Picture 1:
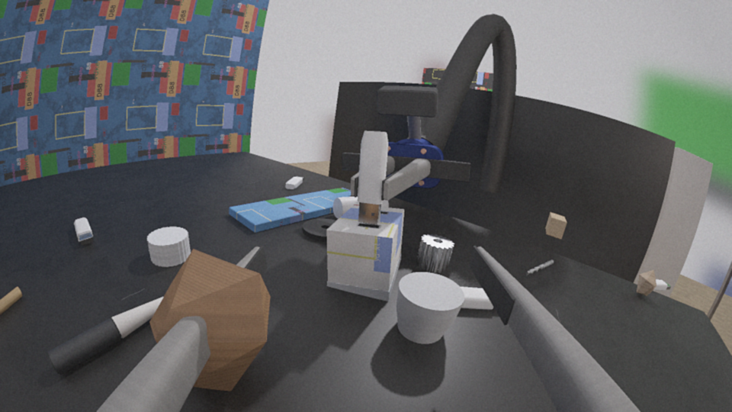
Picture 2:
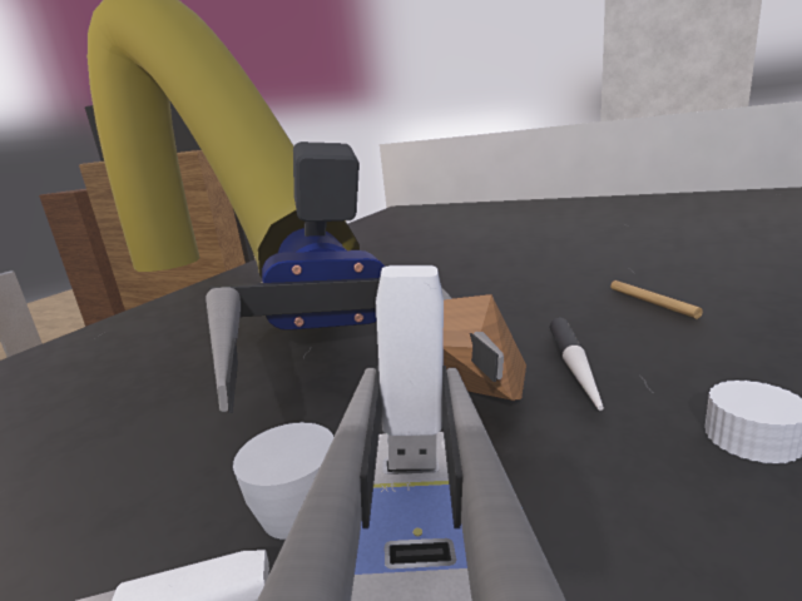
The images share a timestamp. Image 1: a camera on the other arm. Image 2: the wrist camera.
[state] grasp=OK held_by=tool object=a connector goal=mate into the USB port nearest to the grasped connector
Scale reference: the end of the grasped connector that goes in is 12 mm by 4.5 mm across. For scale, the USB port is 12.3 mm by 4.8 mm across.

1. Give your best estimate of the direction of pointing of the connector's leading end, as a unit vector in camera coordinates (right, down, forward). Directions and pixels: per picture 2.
[0.01, 0.91, 0.40]
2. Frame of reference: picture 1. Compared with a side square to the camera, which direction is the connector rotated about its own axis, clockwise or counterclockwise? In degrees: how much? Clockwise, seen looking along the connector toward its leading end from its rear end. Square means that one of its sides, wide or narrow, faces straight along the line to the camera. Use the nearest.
16° clockwise
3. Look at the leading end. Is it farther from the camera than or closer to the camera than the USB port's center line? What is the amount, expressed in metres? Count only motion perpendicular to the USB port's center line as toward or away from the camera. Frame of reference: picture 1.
0.0014 m farther
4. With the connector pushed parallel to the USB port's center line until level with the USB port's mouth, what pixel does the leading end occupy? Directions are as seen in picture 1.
[368, 224]
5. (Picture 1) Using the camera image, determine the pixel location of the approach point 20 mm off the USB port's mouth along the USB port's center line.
[370, 191]
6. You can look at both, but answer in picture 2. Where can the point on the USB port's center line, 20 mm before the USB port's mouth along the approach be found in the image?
[410, 396]
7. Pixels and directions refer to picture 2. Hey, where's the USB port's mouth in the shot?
[410, 464]
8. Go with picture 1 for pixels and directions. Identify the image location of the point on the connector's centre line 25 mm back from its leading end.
[372, 179]
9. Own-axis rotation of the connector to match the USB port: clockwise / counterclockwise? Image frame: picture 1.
Counterclockwise
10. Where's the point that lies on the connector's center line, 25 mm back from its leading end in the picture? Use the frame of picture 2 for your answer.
[411, 379]
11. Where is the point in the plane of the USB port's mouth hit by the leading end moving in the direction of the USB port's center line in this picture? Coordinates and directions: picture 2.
[412, 468]
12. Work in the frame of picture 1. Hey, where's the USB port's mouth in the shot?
[368, 225]
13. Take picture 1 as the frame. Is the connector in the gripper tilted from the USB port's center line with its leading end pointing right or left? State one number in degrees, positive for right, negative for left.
-2
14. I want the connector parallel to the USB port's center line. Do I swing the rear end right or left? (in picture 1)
Left
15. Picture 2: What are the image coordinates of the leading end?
[412, 463]
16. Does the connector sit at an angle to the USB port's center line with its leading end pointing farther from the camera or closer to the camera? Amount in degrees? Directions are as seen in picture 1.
4° closer
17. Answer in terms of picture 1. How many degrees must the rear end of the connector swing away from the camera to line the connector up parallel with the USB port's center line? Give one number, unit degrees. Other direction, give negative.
-4
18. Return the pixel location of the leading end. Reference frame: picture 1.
[368, 222]
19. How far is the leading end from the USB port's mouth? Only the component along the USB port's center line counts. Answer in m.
0.0014 m
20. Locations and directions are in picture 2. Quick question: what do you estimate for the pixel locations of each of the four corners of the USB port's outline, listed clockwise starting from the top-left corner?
[386, 459], [433, 457], [435, 469], [387, 472]
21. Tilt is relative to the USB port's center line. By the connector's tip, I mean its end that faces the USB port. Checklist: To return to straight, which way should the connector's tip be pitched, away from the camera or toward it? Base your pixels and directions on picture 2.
The tip should be pitched 5° toward the camera.
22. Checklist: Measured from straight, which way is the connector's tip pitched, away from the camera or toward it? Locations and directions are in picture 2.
The tip is pitched 5° away from the camera.
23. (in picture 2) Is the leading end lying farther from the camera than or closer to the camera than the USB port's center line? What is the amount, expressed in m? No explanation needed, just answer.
0.0013 m closer
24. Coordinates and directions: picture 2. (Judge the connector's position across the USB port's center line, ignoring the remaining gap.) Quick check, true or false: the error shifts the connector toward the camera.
True
